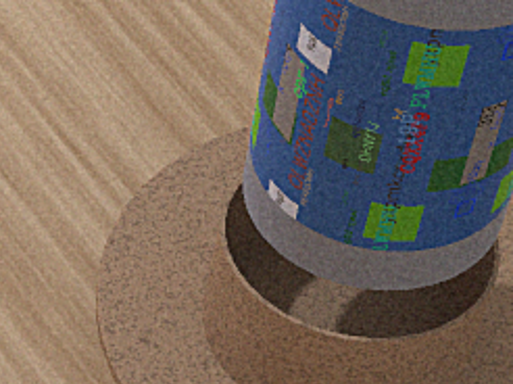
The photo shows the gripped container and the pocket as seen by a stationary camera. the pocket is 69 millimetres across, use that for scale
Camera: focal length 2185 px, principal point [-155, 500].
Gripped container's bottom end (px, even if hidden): [371, 197]
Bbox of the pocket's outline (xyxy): [225, 144, 494, 337]
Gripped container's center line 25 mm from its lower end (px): [389, 127]
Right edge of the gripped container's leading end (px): [492, 224]
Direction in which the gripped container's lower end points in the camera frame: [0.02, 0.58, 0.82]
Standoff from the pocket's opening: 11.2 mm
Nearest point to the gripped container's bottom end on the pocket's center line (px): [367, 206]
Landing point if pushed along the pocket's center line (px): [362, 228]
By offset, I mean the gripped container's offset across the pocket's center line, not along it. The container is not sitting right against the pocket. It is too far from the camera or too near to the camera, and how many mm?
Too far from the camera, by 3.5 mm.
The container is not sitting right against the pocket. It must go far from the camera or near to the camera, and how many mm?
Near to the camera, by 3.5 mm.
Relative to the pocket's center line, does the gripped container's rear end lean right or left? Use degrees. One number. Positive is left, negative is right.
1
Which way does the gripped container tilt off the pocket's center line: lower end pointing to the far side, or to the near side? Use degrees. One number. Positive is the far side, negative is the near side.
2
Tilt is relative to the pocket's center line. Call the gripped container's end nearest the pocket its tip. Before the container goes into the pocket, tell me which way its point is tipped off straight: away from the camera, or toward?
Away
